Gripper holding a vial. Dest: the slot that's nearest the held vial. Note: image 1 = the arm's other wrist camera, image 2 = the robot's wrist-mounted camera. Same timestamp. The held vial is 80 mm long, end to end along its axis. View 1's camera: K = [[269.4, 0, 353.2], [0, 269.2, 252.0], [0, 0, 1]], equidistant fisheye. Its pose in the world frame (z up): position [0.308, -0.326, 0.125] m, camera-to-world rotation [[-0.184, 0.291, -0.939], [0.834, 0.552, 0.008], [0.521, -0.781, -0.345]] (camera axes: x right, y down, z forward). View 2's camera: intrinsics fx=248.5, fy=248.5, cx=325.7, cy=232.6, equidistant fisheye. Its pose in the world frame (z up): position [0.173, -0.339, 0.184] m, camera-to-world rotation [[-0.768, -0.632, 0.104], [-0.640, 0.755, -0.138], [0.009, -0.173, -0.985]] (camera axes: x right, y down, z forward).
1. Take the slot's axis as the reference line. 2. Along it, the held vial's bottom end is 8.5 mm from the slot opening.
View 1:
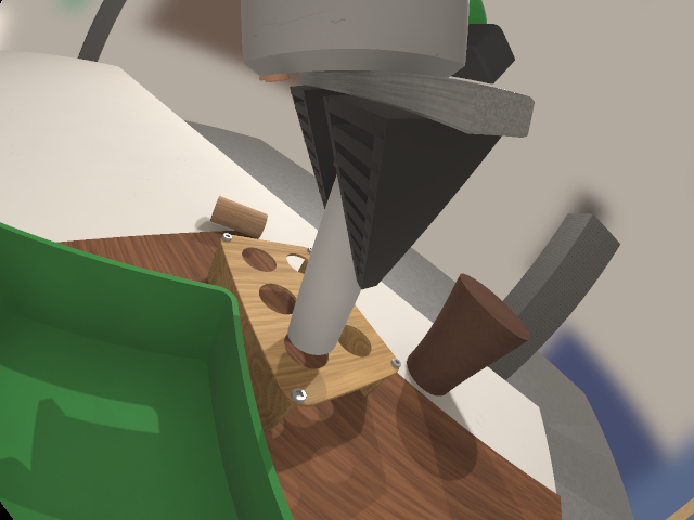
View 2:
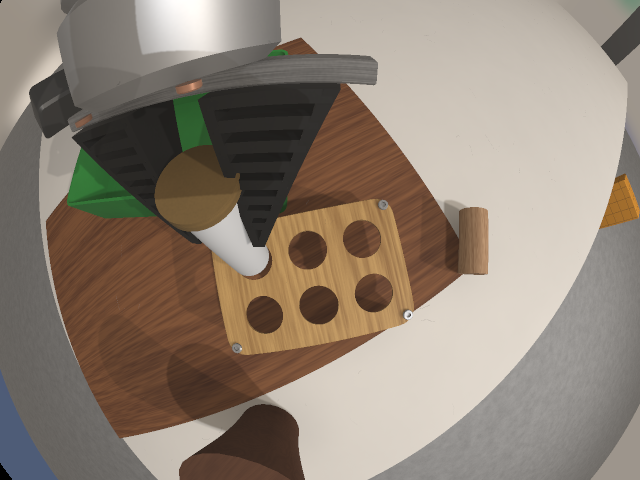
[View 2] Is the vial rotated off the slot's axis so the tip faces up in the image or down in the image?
Down
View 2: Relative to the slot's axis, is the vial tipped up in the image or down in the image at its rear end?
Up
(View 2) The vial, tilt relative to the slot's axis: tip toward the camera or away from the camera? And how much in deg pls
Away, 1 degree
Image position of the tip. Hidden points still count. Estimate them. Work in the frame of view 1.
(311, 337)
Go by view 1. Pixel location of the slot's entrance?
(307, 348)
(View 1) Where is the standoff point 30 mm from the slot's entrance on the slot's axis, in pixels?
(337, 305)
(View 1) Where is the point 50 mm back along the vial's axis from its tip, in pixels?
(347, 241)
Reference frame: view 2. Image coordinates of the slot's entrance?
(253, 260)
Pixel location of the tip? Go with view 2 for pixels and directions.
(249, 256)
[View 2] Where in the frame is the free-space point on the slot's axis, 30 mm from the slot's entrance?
(237, 256)
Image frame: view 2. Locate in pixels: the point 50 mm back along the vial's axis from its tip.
(223, 222)
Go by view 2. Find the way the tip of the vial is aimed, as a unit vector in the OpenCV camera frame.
[-0.07, 0.36, 0.93]
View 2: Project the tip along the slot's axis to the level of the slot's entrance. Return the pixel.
(253, 257)
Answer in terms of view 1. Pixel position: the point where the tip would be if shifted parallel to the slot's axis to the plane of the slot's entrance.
(304, 348)
